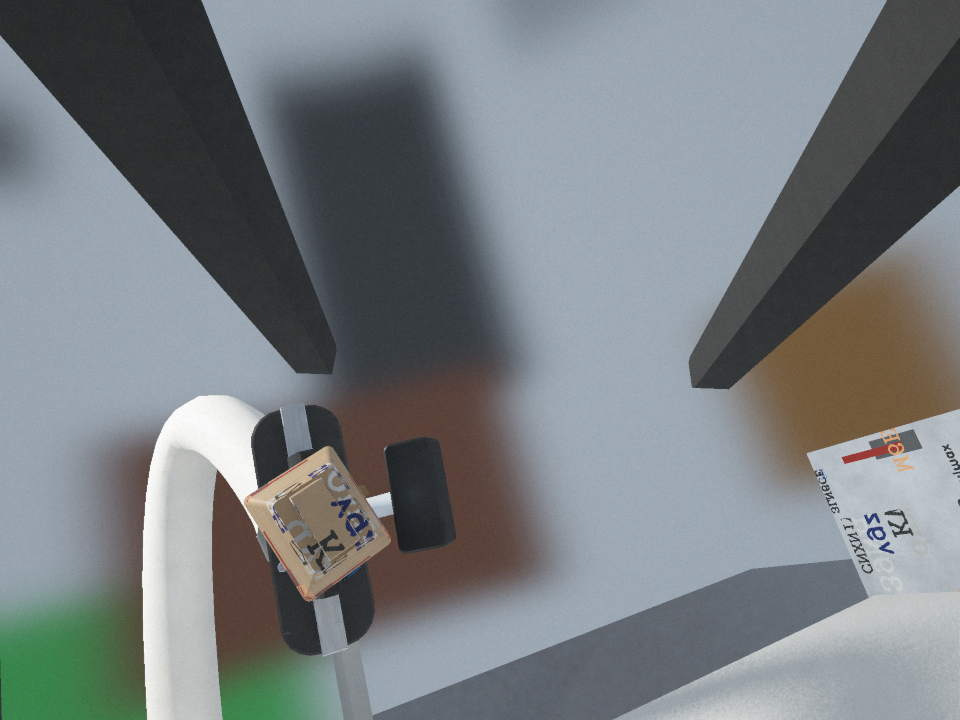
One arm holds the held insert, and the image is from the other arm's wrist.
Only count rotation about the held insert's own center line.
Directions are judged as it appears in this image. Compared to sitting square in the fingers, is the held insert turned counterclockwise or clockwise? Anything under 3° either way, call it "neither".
counterclockwise
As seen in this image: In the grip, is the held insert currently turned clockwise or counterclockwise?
counterclockwise
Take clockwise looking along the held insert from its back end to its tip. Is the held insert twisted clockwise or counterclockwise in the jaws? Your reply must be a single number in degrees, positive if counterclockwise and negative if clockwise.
-21.6
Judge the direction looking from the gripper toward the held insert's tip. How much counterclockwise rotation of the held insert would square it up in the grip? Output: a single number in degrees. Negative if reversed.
21.6
